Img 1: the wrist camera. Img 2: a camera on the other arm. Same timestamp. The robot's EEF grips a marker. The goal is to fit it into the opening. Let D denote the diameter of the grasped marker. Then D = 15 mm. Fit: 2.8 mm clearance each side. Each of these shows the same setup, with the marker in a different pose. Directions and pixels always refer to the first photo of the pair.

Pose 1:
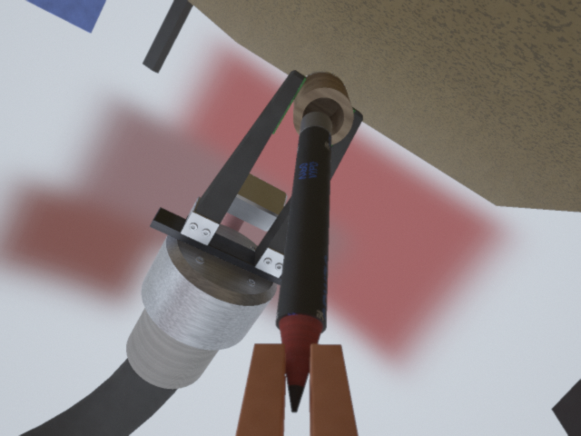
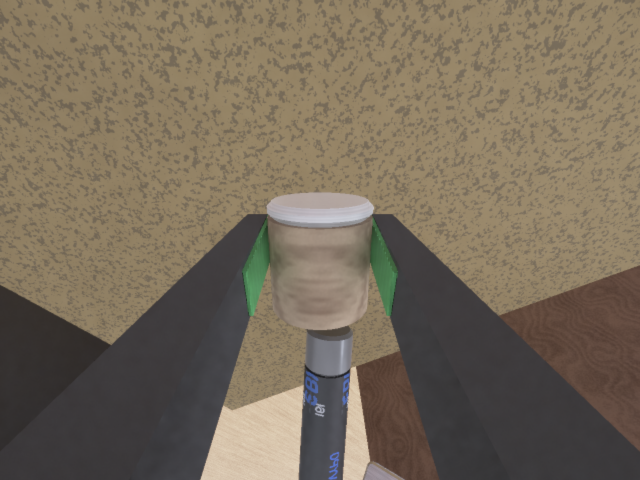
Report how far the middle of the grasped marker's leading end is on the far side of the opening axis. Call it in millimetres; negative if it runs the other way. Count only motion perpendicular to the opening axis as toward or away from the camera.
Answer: -0.7

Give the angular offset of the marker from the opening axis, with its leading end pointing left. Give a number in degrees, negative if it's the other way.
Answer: -6

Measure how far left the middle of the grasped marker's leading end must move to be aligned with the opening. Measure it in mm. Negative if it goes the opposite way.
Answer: -3.6
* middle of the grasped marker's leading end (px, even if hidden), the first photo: [316, 124]
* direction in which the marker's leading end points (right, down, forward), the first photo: [0.08, -0.73, 0.67]

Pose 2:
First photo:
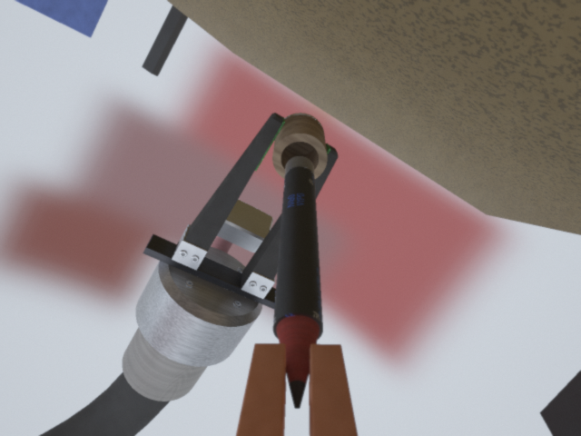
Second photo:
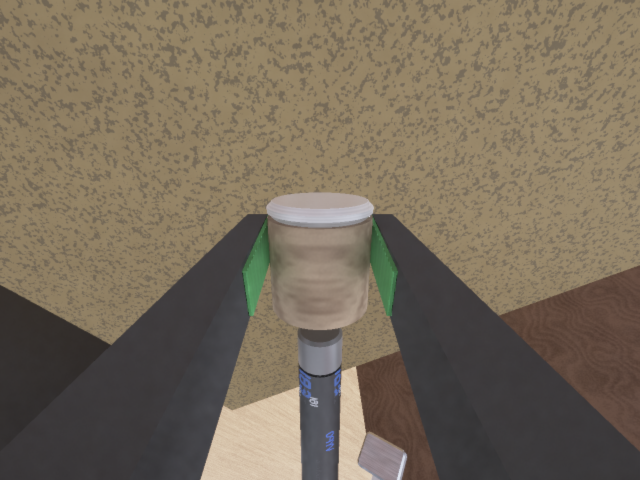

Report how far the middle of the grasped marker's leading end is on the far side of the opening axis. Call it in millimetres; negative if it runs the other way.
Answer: 0.0

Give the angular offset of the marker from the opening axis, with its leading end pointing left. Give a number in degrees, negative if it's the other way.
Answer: 0

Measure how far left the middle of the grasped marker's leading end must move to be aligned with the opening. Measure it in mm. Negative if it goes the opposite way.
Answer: 0.0
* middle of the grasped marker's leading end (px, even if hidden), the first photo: [299, 168]
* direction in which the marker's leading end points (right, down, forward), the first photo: [0.02, -0.57, 0.82]

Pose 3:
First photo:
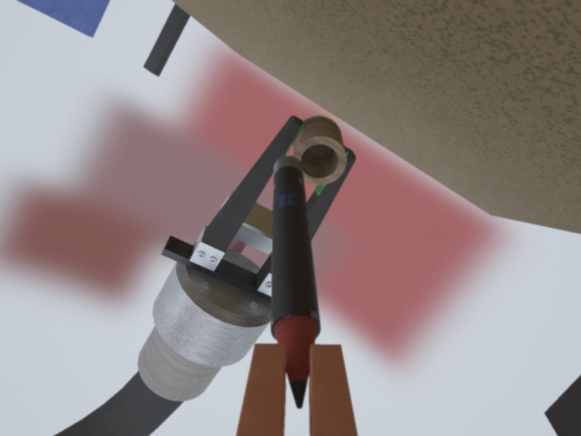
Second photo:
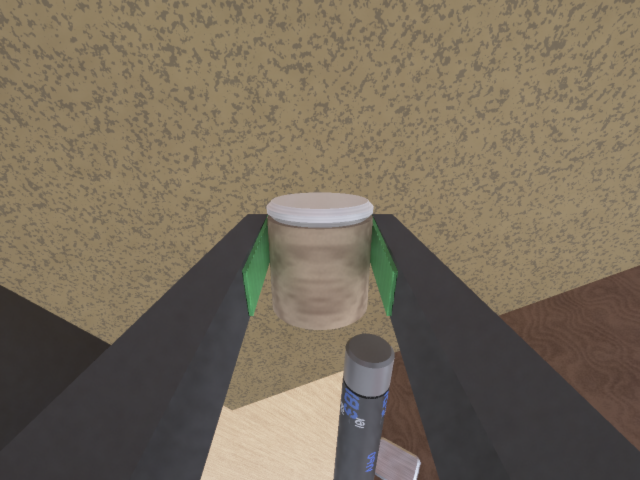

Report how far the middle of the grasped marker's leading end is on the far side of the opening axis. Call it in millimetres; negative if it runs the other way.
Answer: -2.8

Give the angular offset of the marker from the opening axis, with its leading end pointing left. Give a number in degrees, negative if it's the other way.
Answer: +3

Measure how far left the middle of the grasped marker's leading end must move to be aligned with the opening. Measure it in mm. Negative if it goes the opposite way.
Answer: -16.7
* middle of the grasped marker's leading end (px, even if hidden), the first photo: [288, 167]
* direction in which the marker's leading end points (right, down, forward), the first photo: [-0.04, -0.57, 0.82]
